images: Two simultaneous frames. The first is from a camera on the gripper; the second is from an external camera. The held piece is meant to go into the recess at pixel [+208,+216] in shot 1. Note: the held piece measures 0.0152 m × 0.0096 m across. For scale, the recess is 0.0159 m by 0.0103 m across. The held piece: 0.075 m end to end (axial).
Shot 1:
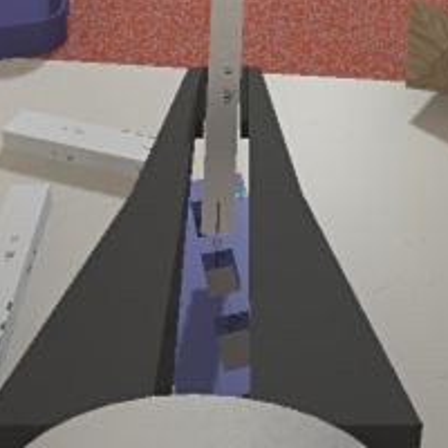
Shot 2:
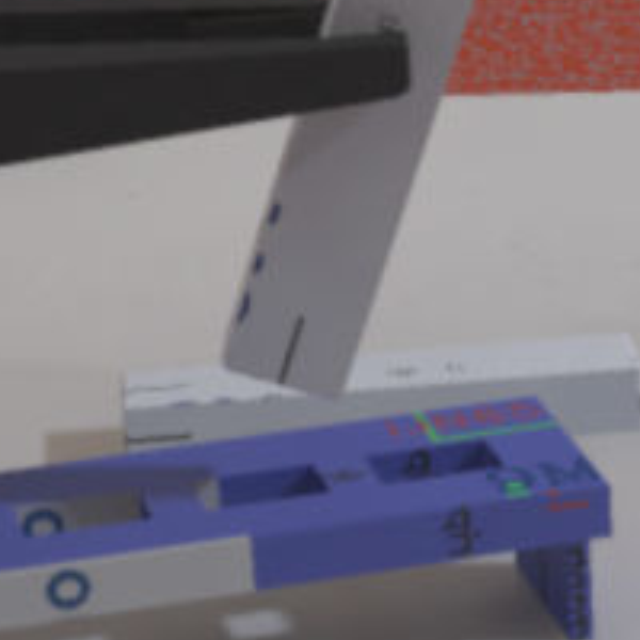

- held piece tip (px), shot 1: [217, 224]
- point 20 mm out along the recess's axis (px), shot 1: [207, 168]
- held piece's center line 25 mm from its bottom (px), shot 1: [221, 141]
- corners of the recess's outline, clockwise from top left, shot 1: [190, 202], [219, 197], [228, 232], [197, 237]
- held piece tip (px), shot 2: [280, 371]
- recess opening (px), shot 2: [434, 461]
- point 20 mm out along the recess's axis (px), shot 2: [425, 312]
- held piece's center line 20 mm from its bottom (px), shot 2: [328, 227]
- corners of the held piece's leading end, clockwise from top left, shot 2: [227, 342], [336, 373], [335, 401], [224, 369]
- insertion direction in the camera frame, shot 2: [0.05, 0.93, 0.37]
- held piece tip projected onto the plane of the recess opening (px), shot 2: [289, 482]
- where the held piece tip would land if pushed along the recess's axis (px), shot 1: [218, 261]

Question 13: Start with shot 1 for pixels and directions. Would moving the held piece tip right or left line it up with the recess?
left

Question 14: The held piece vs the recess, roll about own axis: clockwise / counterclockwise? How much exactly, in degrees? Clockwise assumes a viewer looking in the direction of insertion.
clockwise, 13 degrees

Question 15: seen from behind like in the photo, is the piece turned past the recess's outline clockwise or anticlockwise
clockwise

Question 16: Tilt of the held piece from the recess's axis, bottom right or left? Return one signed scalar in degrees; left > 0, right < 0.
4

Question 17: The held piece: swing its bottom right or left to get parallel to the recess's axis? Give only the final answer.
right

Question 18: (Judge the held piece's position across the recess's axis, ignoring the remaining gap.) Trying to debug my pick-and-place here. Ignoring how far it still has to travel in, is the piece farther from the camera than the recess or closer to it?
Closer

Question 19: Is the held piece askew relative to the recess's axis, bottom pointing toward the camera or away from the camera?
toward

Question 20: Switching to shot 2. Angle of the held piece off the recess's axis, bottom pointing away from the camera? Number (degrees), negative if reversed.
3

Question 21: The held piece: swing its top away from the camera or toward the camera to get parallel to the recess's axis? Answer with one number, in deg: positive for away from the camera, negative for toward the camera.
3

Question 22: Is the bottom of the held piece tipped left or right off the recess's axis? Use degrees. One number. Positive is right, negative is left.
-21

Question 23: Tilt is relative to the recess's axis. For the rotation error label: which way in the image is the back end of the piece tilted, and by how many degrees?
Right, 21°
